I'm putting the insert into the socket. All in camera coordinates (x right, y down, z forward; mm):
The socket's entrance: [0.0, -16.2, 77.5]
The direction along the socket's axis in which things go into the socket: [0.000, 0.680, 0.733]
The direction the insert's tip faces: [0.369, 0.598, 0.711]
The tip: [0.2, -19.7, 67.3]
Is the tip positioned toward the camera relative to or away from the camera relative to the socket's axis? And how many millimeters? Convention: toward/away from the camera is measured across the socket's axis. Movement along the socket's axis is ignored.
Toward, 4.4 mm

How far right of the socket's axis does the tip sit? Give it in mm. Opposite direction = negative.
0.2

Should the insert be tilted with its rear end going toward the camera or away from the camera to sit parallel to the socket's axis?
Away

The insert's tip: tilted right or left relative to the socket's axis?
Right
